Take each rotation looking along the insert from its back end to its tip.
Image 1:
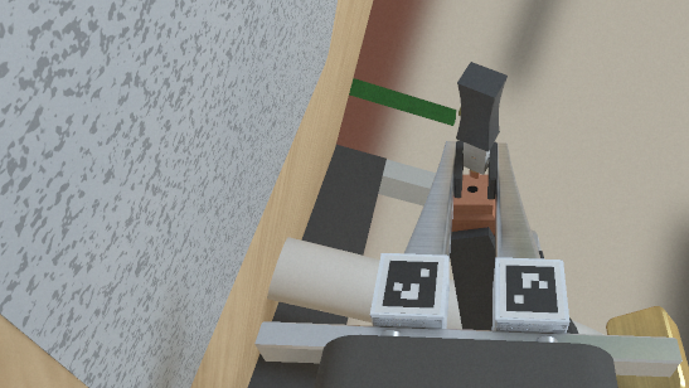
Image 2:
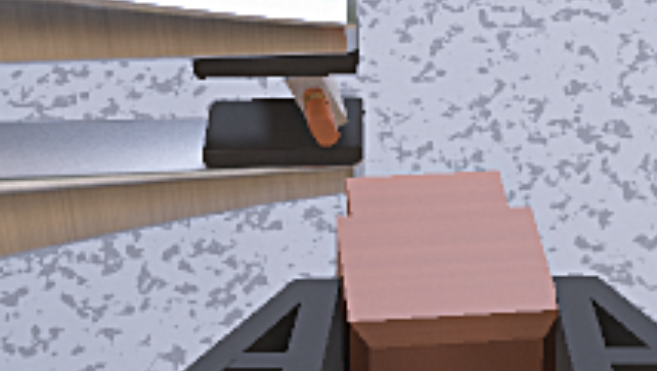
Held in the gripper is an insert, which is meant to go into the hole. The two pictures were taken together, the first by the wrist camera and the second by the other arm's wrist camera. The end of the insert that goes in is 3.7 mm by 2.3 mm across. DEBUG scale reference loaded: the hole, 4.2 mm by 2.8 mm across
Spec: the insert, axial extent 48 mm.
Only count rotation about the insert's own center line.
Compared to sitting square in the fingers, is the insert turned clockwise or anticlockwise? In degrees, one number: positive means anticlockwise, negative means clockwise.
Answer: -23
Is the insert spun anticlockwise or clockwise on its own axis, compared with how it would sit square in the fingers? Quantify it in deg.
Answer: Clockwise, 23 deg
